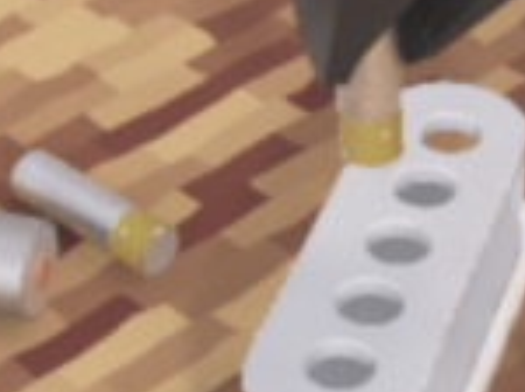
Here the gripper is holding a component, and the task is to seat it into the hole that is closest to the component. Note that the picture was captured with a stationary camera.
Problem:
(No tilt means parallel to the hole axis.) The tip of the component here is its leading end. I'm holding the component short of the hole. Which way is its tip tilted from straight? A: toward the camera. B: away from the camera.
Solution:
A

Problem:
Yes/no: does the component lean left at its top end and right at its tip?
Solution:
yes

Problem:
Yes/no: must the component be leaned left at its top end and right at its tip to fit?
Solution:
no

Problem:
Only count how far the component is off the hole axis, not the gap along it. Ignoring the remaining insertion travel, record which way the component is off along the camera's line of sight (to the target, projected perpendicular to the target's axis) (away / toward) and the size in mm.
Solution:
Away, 3.4 mm

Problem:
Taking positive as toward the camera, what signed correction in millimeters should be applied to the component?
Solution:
+3.4 mm
